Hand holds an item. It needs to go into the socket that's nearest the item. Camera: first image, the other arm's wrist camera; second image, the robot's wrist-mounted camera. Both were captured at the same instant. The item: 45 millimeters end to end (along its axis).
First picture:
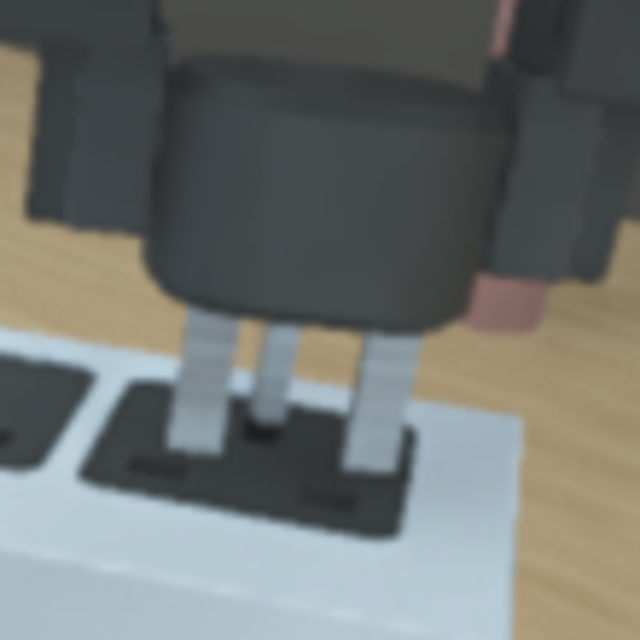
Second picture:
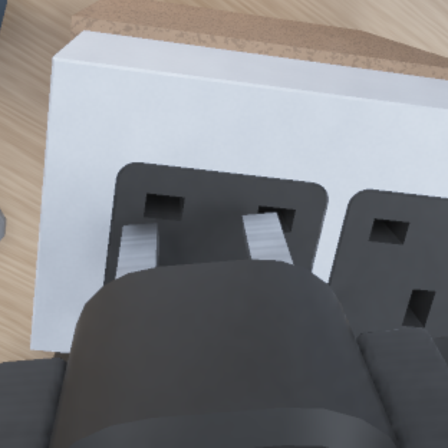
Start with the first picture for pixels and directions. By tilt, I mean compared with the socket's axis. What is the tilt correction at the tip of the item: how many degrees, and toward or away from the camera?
7.6° away from the camera
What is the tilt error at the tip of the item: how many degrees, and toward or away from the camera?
7.6° toward the camera
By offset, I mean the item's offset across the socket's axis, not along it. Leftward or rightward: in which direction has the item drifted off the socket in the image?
Rightward
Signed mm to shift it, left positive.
1.9 mm
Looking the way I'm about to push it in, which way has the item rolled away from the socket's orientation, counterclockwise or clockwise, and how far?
Counterclockwise, 13.3°.
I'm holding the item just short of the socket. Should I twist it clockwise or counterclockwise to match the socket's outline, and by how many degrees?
Clockwise, 13.3 degrees.
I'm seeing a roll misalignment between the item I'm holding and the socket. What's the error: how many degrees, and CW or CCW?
13.3° CCW
